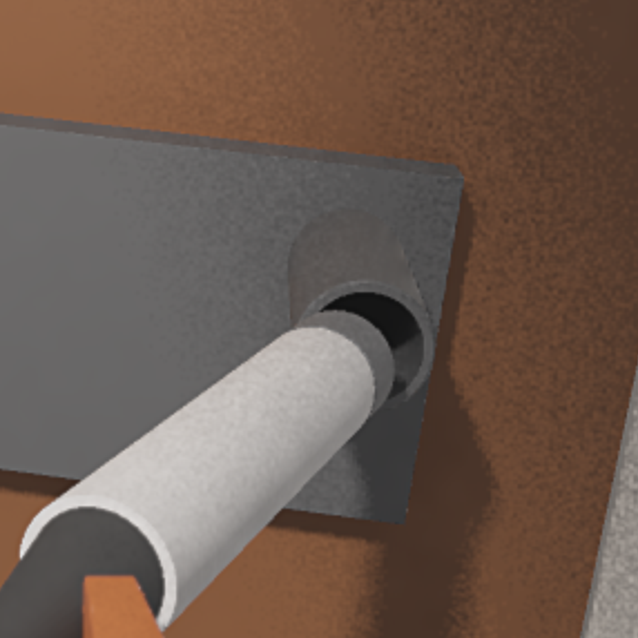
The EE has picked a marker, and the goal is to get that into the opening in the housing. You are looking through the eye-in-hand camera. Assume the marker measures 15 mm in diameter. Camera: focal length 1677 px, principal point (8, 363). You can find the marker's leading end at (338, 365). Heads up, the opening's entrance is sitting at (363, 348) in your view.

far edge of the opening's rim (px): (374, 404)
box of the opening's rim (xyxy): [304, 291, 424, 405]
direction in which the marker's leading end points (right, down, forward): [0.43, -0.23, 0.87]
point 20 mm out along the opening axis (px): (373, 391)
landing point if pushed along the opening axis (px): (336, 349)
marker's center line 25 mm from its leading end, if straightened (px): (348, 424)

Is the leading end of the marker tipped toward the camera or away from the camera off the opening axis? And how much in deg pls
5° away

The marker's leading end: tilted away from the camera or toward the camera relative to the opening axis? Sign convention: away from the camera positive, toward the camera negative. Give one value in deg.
5

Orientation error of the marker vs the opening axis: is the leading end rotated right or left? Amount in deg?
17° right

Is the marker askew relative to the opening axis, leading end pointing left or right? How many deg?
17° right
